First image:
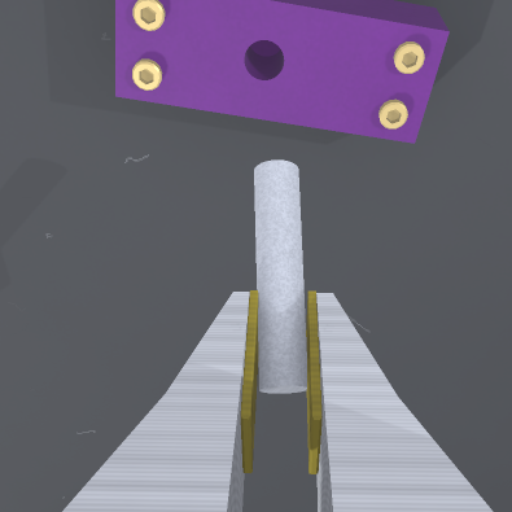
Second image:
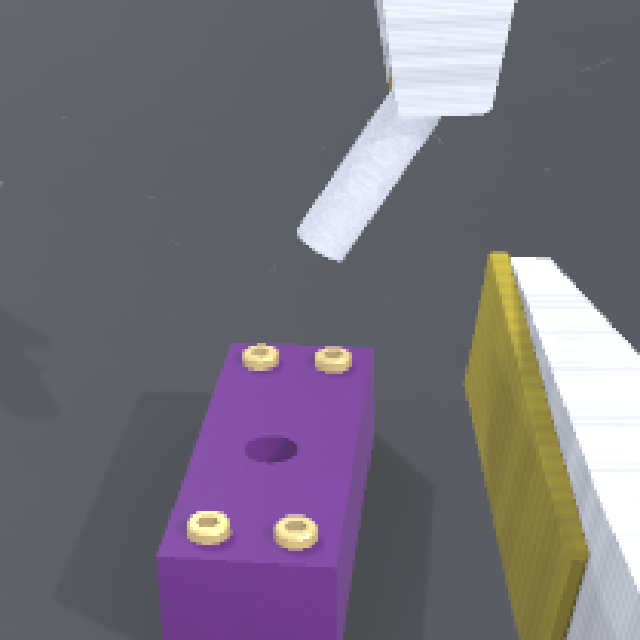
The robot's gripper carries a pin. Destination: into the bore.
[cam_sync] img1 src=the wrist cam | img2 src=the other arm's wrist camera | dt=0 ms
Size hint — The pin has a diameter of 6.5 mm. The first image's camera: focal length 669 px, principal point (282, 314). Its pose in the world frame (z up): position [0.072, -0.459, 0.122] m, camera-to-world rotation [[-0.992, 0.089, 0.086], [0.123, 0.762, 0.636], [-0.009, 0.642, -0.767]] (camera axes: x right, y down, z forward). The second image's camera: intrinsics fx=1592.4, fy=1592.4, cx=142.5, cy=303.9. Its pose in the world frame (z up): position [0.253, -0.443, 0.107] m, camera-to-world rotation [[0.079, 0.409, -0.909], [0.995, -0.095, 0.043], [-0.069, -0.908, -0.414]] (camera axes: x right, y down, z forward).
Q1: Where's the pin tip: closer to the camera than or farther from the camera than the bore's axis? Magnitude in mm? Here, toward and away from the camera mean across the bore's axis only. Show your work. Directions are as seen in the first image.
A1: The first image: tip at (276, 170), bore at (264, 60)
The second image: tip at (319, 244), bore at (271, 449)
Let g be the gap along the axis, d the offset away from the first image's camera, and s the offset to the right in the first image
s ≈ 2.9 mm
In the first image it looks 14.7 mm out along the axis: 0.33 g + 0.94 d - 0.03 s = 14.7
In the second image it looks 24.0 mm out along the axis: 0.87 g - 0.03 d + 0.5 s = 24.0
Solving: g = 26.1 mm, d = 6.6 mm
=> Farther, 6.6 mm

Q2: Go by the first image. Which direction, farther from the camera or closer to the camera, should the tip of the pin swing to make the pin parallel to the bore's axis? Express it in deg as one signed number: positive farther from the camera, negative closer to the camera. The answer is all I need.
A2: 34

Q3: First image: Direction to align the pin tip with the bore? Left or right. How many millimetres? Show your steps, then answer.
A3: Tip at (276, 170), bore at (264, 60)
Gap along the axis ≈ 26.2 mm
Pushed straight in, it lands at (278, 99)
Its miss has a component of 16.7 px right
Scale that way ≈ 5.82 px/mm
Offset = 16.7 / 5.82 = 2.9 mm
=> Left, 2.9 mm

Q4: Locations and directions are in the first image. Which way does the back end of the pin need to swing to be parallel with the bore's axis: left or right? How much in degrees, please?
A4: Left, 5°
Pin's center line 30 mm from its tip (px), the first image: (283, 374)
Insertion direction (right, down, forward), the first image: [0.01, -0.64, 0.77]
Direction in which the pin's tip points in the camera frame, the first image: [-0.03, -0.96, 0.27]
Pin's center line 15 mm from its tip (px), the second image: (390, 140)
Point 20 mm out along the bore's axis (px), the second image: (265, 303)
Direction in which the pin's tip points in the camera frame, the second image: [-0.51, 0.79, 0.34]
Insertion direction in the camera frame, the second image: [0.07, 0.91, 0.41]
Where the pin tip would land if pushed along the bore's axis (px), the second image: (324, 437)

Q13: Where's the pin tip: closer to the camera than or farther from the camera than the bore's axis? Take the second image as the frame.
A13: Farther

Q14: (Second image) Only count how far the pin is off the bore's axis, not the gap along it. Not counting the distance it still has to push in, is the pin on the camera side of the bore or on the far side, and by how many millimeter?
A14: On the far side, 2.6 mm.
